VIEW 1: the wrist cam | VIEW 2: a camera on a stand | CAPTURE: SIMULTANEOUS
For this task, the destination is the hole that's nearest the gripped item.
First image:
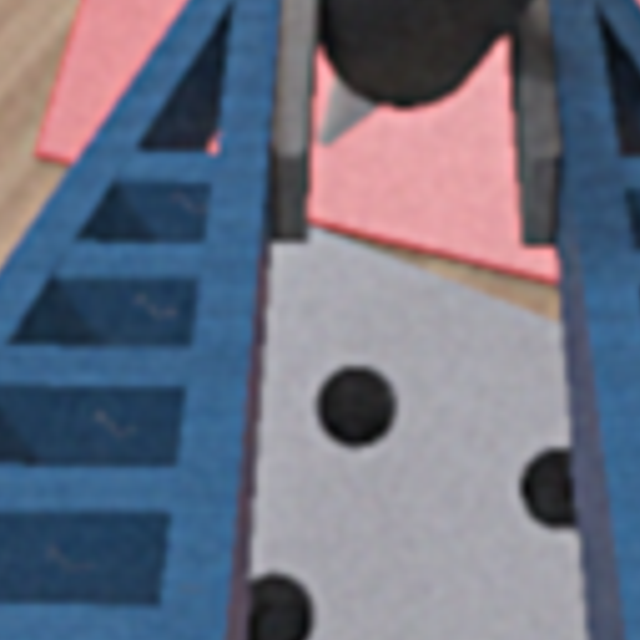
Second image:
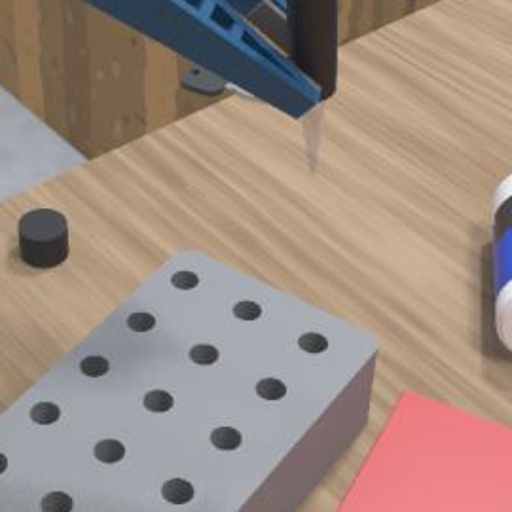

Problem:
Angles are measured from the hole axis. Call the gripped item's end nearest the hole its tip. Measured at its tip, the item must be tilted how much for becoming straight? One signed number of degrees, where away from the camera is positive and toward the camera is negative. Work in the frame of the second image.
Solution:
-10°
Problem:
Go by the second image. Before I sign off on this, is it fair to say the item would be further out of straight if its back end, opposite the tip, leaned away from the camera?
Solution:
No
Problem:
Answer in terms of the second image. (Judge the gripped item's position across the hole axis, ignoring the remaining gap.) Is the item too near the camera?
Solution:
No
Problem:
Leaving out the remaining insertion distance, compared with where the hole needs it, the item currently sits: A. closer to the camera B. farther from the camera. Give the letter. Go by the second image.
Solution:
B
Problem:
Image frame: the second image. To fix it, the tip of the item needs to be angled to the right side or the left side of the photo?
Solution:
It needs to be angled to the left side.
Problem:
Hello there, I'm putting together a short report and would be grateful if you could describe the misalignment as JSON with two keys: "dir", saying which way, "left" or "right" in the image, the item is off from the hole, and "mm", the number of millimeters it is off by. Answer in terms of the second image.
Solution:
{"dir": "right", "mm": 7}
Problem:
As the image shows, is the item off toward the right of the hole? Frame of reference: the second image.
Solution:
Yes
